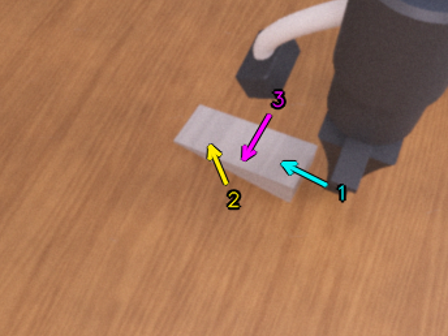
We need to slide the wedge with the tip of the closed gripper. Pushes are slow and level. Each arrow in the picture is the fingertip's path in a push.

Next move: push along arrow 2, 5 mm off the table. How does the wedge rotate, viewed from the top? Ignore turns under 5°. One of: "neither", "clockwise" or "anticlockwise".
clockwise
